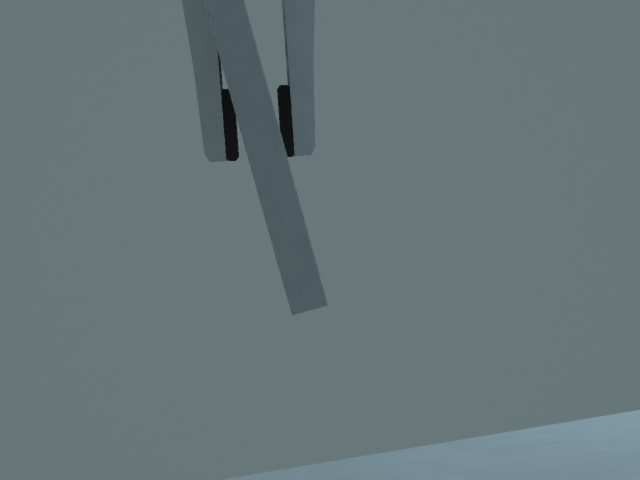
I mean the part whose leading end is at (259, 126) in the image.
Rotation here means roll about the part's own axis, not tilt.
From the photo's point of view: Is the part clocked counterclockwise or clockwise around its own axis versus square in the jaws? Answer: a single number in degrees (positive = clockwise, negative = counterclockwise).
-11.4

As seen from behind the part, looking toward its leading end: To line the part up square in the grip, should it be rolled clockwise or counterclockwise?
Counterclockwise

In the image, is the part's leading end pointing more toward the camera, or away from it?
Toward

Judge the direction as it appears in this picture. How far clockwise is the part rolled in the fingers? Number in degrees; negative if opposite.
-11.4
